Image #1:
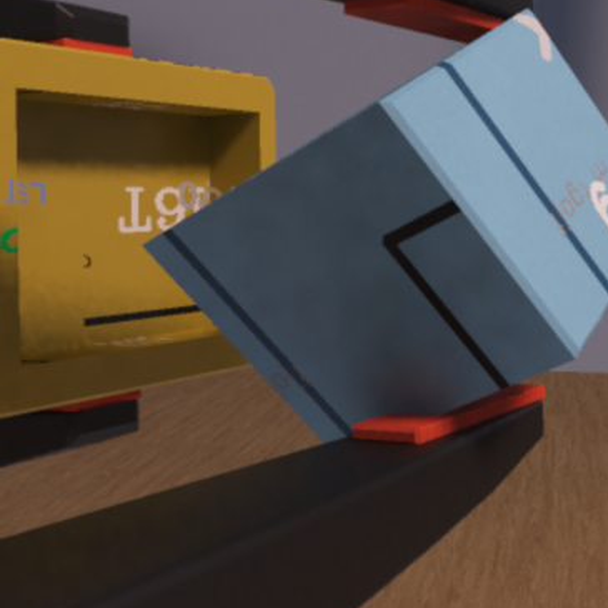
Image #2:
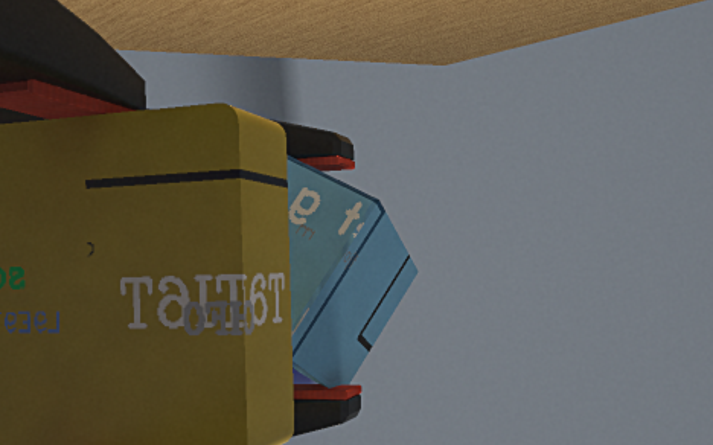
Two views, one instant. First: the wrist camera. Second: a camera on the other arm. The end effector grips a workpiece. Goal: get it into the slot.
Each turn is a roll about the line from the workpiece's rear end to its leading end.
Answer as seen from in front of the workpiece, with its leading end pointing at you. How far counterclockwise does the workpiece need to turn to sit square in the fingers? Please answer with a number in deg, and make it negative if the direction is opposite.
29
